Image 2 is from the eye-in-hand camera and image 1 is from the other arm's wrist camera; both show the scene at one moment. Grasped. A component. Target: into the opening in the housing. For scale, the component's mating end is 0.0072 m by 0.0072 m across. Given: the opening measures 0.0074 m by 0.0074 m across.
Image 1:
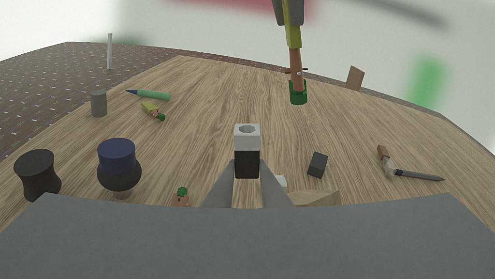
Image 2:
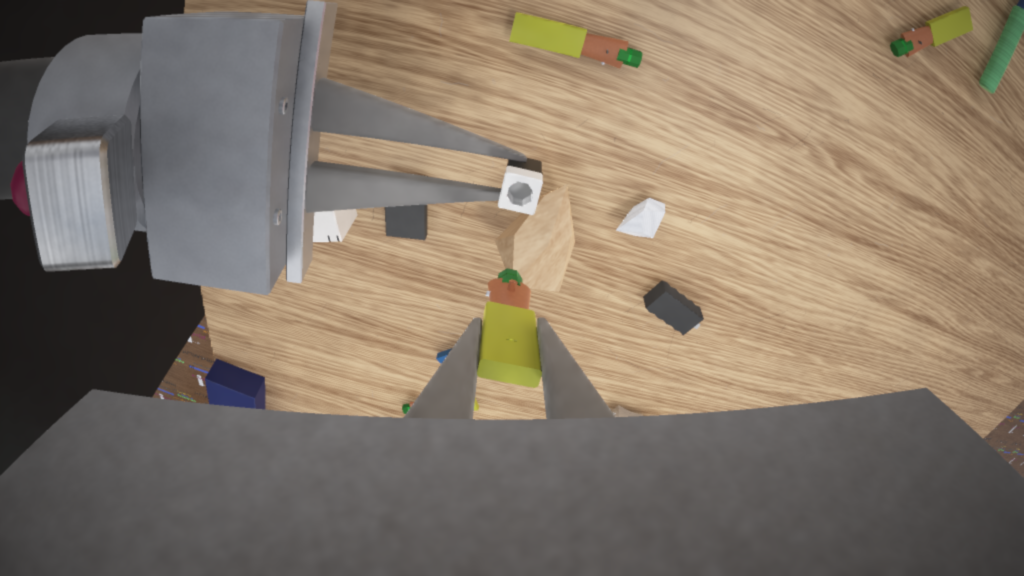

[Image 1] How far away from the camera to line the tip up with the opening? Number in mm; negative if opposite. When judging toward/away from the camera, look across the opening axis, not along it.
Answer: -5

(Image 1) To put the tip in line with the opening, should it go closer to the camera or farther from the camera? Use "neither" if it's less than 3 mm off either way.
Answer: Closer

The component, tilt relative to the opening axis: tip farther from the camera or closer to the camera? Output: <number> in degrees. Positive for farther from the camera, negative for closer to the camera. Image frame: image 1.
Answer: 0

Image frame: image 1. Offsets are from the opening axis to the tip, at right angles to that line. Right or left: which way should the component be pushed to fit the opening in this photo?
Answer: It should be pushed to the left.

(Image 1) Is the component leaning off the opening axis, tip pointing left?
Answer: No

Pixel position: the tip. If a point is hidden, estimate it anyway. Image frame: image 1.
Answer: [298, 102]

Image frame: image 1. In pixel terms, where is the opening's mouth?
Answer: [247, 128]

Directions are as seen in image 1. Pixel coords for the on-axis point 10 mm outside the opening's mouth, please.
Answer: [247, 108]

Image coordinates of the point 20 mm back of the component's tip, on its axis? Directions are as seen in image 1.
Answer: [295, 57]

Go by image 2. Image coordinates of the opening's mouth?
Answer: [519, 194]

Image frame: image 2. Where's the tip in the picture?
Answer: [509, 279]

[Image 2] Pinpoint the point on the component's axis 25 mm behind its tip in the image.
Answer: [509, 314]

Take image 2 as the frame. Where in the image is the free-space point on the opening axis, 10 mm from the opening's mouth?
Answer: [518, 205]

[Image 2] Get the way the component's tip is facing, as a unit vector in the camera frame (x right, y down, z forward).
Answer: [0.00, -0.36, 0.93]

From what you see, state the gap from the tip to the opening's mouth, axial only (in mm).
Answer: 12

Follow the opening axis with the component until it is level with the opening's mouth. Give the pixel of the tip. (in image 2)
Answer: [511, 262]

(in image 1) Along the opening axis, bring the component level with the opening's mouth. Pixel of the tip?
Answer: [296, 126]

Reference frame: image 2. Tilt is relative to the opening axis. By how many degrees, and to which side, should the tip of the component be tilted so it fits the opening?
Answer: 2° to the right

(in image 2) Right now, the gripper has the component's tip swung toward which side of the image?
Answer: Left

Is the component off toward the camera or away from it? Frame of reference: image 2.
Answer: away

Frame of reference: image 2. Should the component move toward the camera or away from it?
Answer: toward
